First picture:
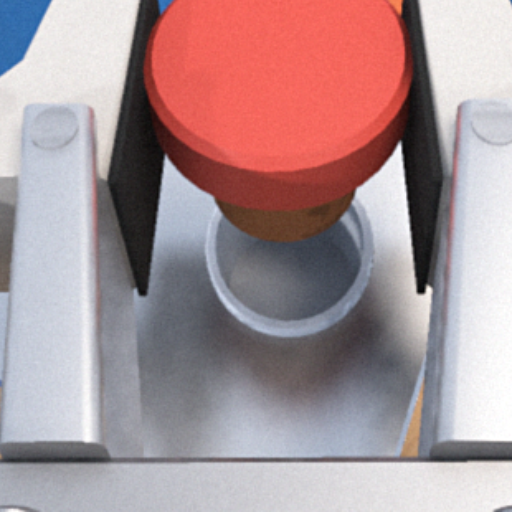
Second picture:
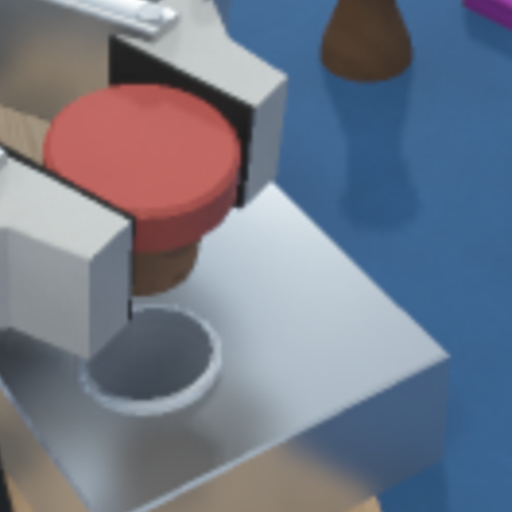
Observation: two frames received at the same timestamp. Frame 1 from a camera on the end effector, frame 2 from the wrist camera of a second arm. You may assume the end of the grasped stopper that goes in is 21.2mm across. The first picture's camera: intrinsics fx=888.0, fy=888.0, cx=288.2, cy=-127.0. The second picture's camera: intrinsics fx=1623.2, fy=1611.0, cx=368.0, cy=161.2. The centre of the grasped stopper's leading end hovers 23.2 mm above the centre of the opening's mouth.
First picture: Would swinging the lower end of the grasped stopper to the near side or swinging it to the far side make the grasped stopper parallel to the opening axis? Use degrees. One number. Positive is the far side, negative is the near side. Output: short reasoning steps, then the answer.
If it were straight, the grasped stopper would be seen about 25° from end-on
It's seen about 32° from end-on
Its top leans 32 - 25 = 7° to the far side, so its lower end points to the near side
=> 7
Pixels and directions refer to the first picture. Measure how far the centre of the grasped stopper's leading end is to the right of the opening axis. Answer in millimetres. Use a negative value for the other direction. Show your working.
Lower end at x=284, y=171, opening at x=289, y=241
Gap along the axis ≈ 23.2 mm
Pushed straight in, it lands at x=289, y=241
Its miss has a component of 0.1 px left
Scale that way ≈ 6.85 px/mm
Offset = 0.1 / 6.85 = 0.0 mm
=> 0.0
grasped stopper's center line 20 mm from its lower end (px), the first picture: x=279, y=71
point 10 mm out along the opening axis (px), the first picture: x=287, y=213
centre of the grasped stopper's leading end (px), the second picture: x=138, y=252
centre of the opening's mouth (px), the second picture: x=148, y=352
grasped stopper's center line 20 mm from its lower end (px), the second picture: x=142, y=164
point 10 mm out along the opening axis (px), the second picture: x=144, y=311
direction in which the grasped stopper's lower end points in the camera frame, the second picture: [-0.13, 0.72, 0.68]
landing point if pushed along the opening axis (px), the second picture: x=148, y=352
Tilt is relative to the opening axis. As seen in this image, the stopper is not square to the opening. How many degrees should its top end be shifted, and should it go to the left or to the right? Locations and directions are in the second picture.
6 degrees, to the left
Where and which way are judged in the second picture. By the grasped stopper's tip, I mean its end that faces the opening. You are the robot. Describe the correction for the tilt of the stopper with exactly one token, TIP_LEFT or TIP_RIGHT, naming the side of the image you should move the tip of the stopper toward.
TIP_RIGHT
